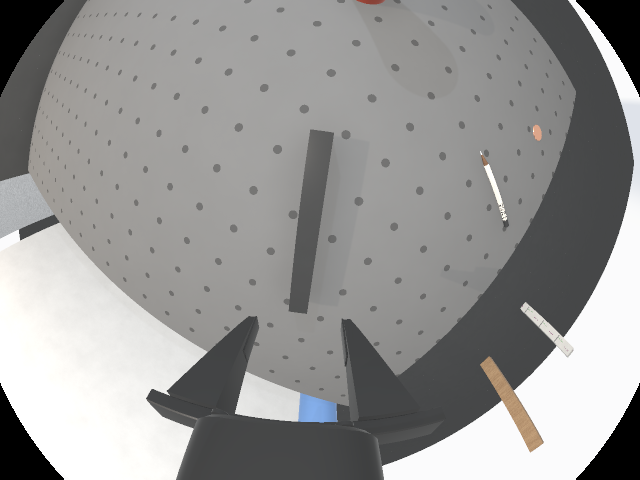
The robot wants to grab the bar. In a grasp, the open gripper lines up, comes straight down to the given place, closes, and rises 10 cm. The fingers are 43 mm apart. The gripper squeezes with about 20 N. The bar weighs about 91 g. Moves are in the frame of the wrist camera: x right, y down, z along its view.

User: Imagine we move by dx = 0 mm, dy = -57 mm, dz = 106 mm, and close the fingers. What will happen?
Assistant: It's held firmly, and lifts cleanly.

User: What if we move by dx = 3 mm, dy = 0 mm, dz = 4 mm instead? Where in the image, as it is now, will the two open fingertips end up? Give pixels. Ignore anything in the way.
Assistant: [265, 319] and [345, 321]

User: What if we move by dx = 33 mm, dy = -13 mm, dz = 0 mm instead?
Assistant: [321, 300] and [403, 298]

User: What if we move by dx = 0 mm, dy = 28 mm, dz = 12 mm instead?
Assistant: [267, 355] and [337, 357]

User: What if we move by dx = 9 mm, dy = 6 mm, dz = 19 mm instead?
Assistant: [280, 321] and [352, 322]

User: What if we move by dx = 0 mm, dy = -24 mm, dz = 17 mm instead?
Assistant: [264, 272] and [338, 273]

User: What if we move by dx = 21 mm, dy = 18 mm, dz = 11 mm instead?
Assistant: [300, 343] and [373, 342]

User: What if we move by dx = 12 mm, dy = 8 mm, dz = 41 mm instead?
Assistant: [290, 312] and [351, 313]

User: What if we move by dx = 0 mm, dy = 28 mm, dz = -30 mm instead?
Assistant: [247, 399] and [344, 404]
